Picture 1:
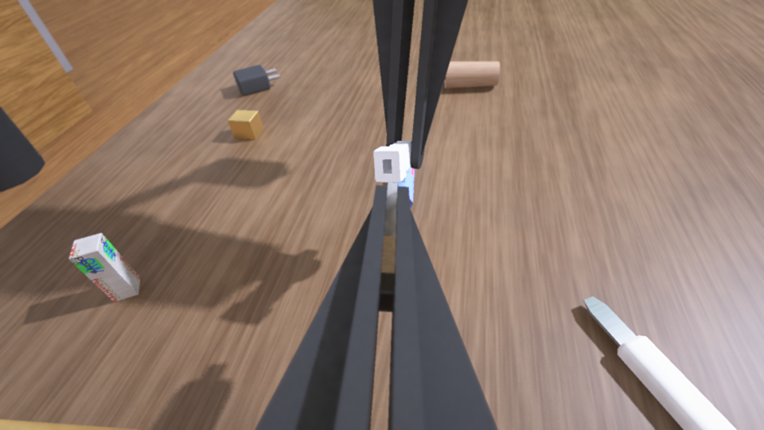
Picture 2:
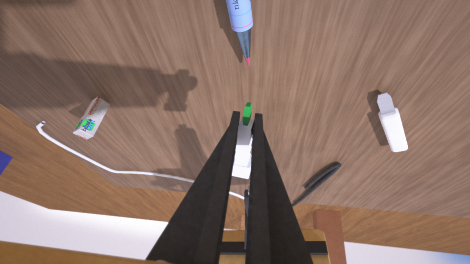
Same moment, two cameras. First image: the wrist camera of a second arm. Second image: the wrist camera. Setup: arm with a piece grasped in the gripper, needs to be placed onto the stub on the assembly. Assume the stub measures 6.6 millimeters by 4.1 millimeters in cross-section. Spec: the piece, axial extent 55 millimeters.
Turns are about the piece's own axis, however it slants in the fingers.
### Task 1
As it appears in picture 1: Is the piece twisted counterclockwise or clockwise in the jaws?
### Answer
Counterclockwise
